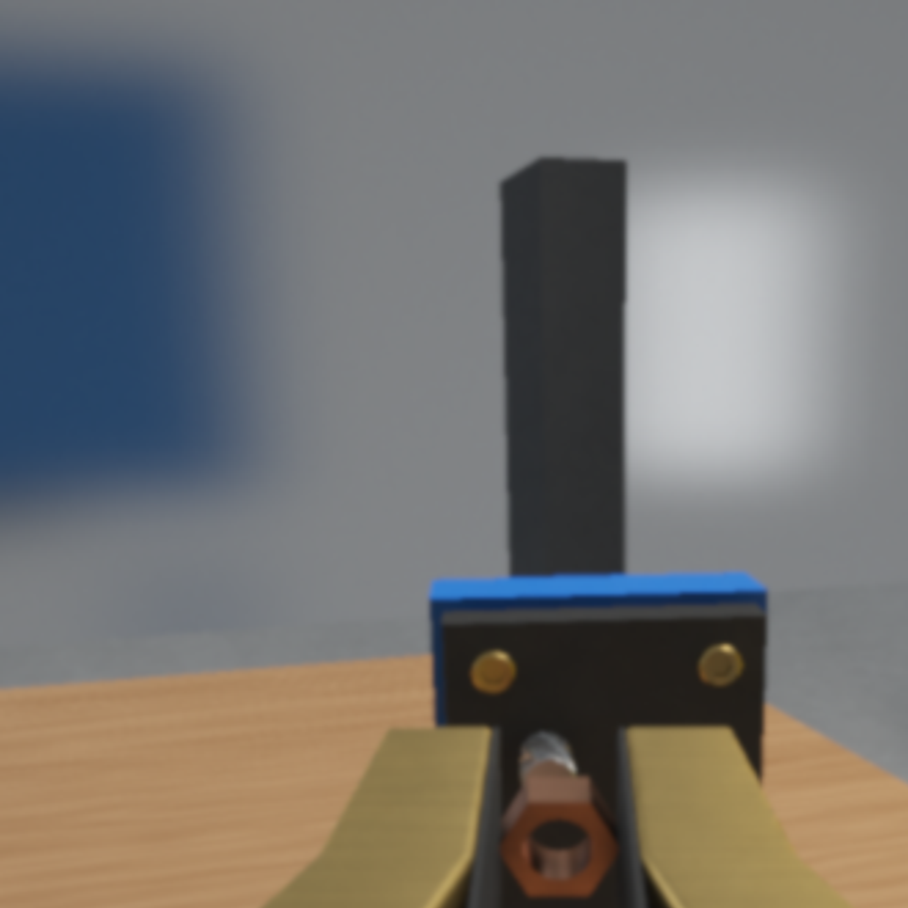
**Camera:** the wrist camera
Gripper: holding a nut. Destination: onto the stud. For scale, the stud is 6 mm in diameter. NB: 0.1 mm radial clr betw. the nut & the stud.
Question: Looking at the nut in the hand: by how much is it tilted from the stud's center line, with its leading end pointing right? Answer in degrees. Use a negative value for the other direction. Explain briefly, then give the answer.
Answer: Leading end at (559, 822)
10 mm back along its center line: (558, 878)
If it were straight, that would be at (567, 864)
The difference has a component of 10.8 px left
At about 11.6 px/mm, that's 10.8 / 11.6 = 0.9 mm
Its tail end leans asin(0.9 / 10) = 5° that way, so its leading end points right
Final answer: 5
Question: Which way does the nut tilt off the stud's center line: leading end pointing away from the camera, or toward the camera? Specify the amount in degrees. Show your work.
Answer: If it were straight, the nut would be seen about 22° from end-on
It's seen about 29° from end-on
Its tail end leans 29 - 22 = 7° away from the camera, so its leading end points toward the camera
Final answer: Toward, 7°
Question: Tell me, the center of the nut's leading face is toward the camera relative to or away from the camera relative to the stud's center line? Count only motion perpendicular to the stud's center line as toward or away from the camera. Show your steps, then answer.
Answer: Leading end at (559, 822), stud at (549, 783)
Gap along the axis ≈ 13.8 mm
Pushed straight on, it lands at (550, 773)
Its miss has a component of 10.0 px toward the camera
Scale that way ≈ 8.94 px/mm
Offset = 10.0 / 8.94 = 1.1 mm
Final answer: Toward
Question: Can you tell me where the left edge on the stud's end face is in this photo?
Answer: (522, 789)
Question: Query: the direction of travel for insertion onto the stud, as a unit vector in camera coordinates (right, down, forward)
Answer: [-0.07, -0.25, 0.97]
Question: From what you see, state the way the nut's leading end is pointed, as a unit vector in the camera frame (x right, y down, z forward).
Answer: [0.00, -0.37, 0.93]
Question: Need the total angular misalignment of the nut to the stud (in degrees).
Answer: 8°
